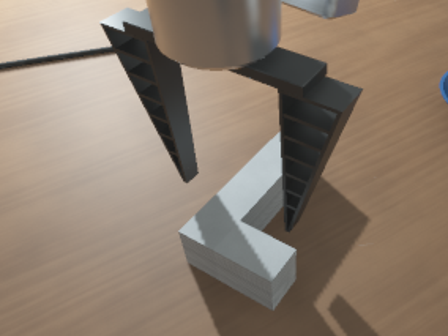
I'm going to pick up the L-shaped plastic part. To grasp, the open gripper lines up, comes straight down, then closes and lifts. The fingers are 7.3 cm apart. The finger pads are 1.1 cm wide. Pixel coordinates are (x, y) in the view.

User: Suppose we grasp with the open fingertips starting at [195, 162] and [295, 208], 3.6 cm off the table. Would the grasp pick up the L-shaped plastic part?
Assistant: No.
